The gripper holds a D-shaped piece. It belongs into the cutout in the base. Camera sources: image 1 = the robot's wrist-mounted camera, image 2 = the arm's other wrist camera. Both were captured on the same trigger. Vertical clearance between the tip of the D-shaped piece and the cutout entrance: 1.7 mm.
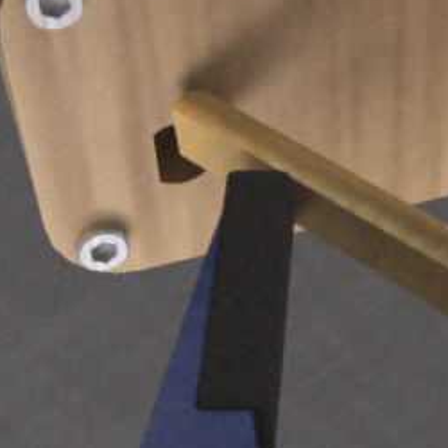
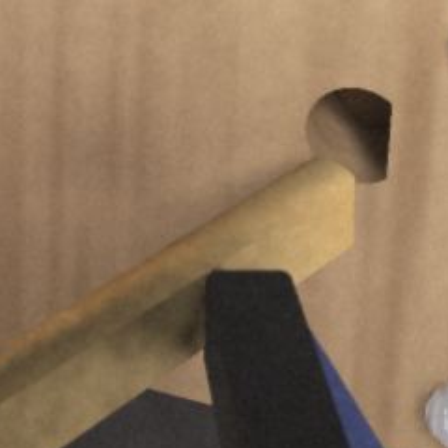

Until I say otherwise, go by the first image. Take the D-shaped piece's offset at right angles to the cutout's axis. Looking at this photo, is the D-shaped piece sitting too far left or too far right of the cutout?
It's sitting too far right.
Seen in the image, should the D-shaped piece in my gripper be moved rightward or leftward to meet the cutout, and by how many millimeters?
Leftward, 2.4 mm
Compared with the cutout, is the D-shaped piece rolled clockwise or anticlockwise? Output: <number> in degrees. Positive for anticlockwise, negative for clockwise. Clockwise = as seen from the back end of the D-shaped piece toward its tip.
2
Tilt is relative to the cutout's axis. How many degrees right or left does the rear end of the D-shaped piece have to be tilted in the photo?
26° left.
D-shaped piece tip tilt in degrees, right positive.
-26
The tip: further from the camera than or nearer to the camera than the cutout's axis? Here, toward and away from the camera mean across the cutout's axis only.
nearer
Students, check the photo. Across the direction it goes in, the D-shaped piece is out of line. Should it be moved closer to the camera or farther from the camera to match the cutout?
Farther
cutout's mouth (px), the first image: [179, 153]
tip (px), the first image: [191, 122]
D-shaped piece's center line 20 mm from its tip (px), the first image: [325, 200]
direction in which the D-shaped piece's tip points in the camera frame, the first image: [-0.73, -0.43, 0.53]
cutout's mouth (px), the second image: [356, 136]
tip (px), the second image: [332, 201]
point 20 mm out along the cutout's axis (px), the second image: [308, 265]
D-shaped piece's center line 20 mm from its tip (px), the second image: [159, 313]
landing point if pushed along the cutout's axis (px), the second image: [335, 191]
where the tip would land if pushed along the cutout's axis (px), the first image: [186, 113]
